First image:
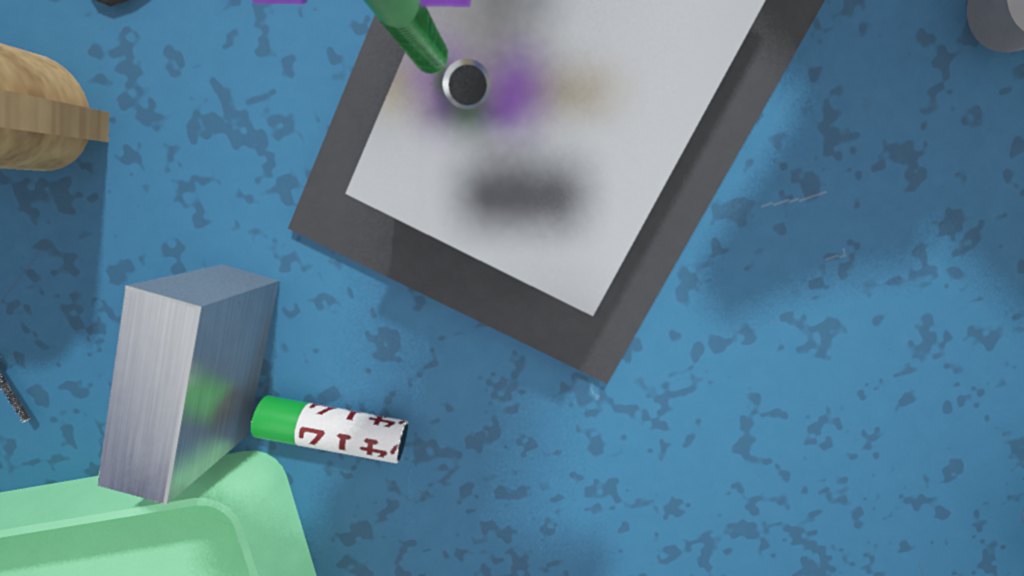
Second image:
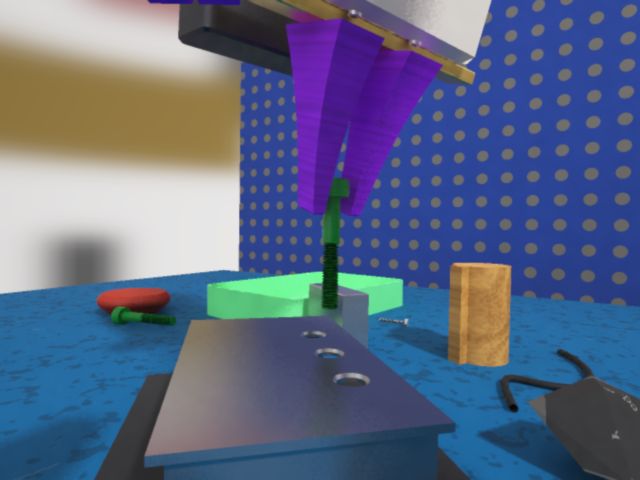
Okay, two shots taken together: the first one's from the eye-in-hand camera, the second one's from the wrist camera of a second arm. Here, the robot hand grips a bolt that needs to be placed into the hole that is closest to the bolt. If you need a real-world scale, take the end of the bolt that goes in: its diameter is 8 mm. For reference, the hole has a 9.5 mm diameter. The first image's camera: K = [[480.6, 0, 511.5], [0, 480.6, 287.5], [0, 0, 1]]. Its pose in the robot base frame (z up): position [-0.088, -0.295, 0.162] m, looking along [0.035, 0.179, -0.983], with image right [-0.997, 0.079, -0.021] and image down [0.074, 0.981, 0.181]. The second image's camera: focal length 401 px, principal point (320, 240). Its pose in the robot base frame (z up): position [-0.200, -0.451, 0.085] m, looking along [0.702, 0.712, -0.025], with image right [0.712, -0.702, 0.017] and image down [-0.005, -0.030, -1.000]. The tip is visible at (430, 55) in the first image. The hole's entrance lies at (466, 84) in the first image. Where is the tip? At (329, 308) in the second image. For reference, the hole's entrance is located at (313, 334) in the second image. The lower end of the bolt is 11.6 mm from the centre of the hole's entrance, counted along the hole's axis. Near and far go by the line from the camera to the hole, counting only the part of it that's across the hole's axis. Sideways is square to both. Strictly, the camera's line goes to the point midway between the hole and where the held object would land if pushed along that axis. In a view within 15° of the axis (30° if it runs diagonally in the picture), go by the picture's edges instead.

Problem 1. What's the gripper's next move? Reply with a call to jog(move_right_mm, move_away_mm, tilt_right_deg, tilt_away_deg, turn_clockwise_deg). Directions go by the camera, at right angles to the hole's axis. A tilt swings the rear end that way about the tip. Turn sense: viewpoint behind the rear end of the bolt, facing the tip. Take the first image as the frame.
jog(4.0, -6.1, 0, 0, 0)
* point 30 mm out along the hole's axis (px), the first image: (448, 45)
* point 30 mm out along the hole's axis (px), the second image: (314, 267)
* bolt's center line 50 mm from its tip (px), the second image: (332, 196)
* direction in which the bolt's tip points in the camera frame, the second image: [-0.02, 1.00, 0.02]
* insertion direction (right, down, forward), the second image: [-0.02, 1.00, 0.03]
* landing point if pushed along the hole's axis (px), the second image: (329, 333)
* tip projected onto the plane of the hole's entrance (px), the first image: (439, 69)
